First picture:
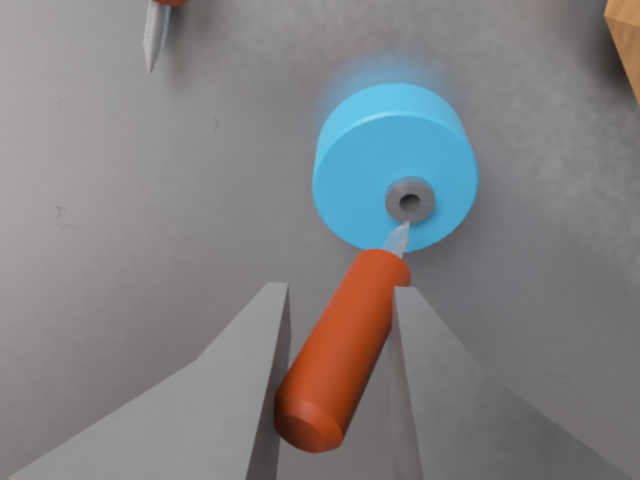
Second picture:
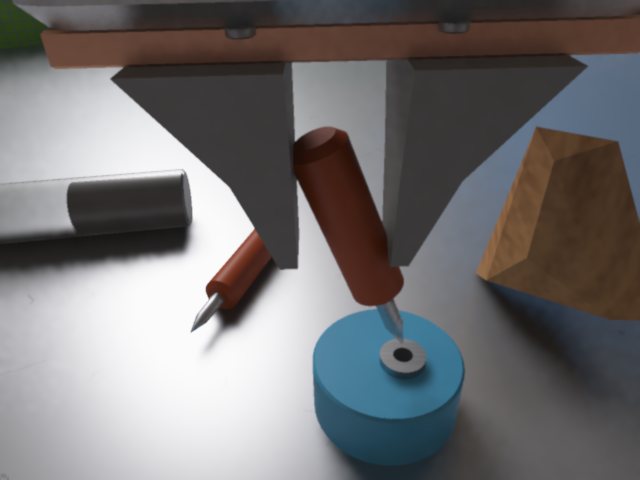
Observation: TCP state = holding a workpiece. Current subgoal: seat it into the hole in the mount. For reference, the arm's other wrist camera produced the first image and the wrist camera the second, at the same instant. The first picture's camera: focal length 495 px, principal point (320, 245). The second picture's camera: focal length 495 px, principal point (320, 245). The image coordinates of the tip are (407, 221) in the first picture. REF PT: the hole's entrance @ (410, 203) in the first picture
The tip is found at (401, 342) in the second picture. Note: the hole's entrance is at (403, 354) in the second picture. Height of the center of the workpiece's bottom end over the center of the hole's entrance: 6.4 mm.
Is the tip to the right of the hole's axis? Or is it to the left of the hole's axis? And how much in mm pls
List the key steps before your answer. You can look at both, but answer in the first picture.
Tip at (407, 221), hole at (410, 203)
Gap along the axis ≈ 6.4 mm
Pushed straight in, it lands at (405, 207)
Its miss has a component of 5.1 px left
Scale that way ≈ 3.9 px/mm
Offset = 5.1 / 3.9 = 1.3 mm
=> Left, 1.3 mm
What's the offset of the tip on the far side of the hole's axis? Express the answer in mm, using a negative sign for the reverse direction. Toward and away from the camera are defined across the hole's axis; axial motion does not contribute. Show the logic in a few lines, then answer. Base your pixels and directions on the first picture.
The first picture: tip at (407, 221), hole at (410, 203)
The second picture: tip at (401, 342), hole at (403, 354)
Let g be the gap along the axis, d the offset away from the first picture's camera, and s the offset to the right in the first picture
s ≈ -1.3 mm
In the first picture it looks 4.6 mm out along the axis: 0.55 g + 0.83 d + 0.01 s = 4.6
In the second picture it looks 3.3 mm out along the axis: 0.7 g - 0.64 d + 0.32 s = 3.3
Solving: g = 6.5 mm, d = 1.3 mm
=> 1.3
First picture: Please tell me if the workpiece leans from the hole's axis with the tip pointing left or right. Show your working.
Tip at (407, 221)
50 mm back along its center line: (331, 371)
If it were straight, that would be at (432, 389)
The difference has a component of 98.1 px left
At about 5.69 px/mm, that's 98.1 / 5.69 = 17.2 mm
Its rear end leans asin(17.2 / 50) = 20° that way, so its tip points right
=> Right
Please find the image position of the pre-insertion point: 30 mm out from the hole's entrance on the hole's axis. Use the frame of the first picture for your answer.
(422, 280)
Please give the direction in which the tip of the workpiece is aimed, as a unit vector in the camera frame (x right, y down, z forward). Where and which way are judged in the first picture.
[0.40, -0.57, 0.72]
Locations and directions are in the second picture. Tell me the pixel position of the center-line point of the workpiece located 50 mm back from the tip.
(336, 191)
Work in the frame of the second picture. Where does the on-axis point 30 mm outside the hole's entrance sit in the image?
(411, 269)
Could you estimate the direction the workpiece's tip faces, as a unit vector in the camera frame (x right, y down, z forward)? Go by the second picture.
[0.37, 0.76, 0.53]
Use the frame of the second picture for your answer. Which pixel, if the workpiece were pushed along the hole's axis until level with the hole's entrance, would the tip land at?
(400, 358)
